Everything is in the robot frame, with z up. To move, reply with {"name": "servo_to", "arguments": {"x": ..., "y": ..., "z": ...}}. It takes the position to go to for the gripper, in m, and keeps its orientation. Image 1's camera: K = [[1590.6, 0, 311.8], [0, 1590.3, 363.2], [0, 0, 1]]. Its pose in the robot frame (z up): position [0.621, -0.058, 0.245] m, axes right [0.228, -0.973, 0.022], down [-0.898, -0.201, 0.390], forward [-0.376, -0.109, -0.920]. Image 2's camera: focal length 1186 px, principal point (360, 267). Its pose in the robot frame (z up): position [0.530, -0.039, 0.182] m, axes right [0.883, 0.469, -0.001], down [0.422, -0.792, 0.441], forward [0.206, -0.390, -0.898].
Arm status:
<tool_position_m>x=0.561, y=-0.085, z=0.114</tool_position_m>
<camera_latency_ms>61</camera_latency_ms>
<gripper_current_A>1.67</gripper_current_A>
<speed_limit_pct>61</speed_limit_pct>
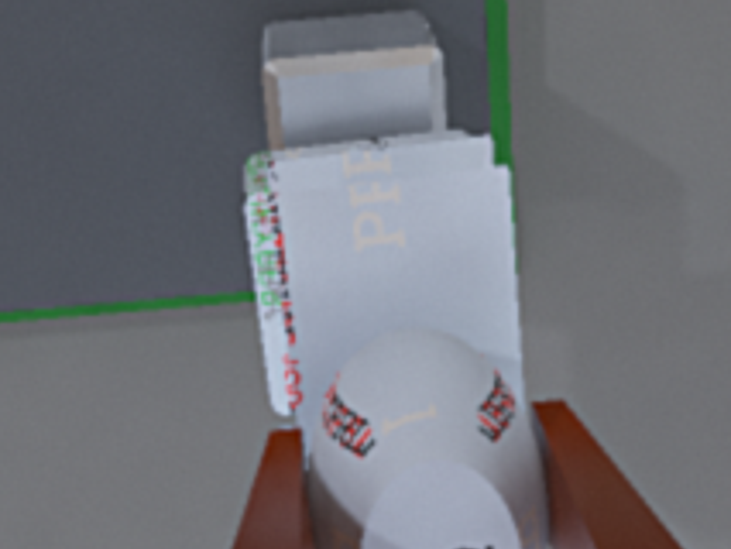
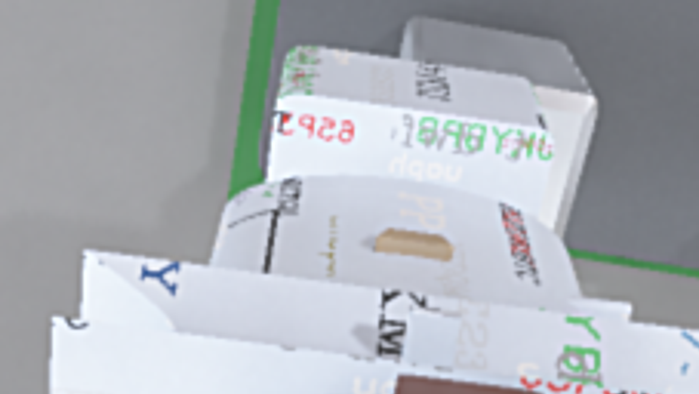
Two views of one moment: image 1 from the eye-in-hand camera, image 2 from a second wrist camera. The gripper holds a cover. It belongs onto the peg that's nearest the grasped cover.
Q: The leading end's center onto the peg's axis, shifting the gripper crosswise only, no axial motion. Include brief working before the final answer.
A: Now at x=0.561, y=-0.085, z=0.114
Move by x=0.012, y=0.004, z=0.000
x: 0.561 + 0.012 = 0.573
y: -0.085 + 0.004 = -0.081
z: 0.114 + 0.000 = 0.114
So: {"name": "servo_to", "arguments": {"x": 0.573, "y": -0.081, "z": 0.114}}
